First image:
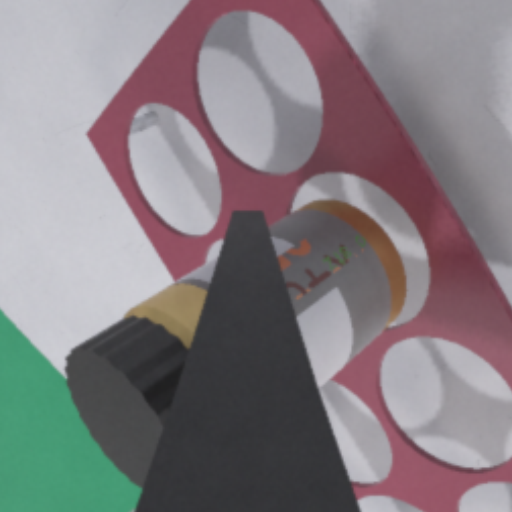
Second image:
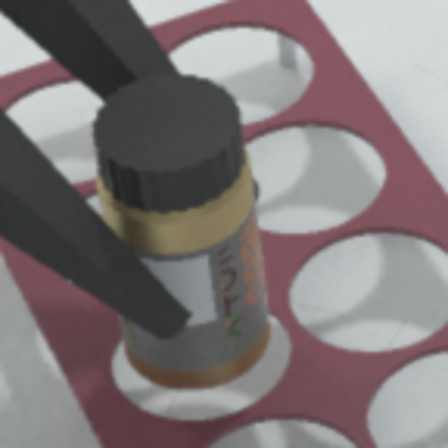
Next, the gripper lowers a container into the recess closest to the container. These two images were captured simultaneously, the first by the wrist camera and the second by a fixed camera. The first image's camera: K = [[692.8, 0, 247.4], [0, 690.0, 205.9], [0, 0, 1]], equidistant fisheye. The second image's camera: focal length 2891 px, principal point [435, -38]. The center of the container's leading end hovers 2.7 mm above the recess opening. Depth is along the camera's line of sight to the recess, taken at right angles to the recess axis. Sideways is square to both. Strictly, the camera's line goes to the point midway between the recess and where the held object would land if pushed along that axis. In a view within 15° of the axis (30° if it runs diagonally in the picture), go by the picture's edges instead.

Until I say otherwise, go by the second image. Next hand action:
It's lined up and straight, so slide it straight in.
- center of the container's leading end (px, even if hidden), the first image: [348, 263]
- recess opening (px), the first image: [352, 255]
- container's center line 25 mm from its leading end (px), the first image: [278, 315]
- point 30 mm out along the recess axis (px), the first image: [269, 316]
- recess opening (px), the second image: [201, 353]
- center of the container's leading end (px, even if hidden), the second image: [197, 342]
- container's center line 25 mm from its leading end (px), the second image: [186, 264]
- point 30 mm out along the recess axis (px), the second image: [187, 259]
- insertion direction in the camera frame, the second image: [0.06, 0.78, 0.62]
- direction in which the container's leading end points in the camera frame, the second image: [0.05, 0.78, 0.62]
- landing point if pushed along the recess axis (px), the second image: [199, 350]
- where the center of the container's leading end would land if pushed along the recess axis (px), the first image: [355, 258]
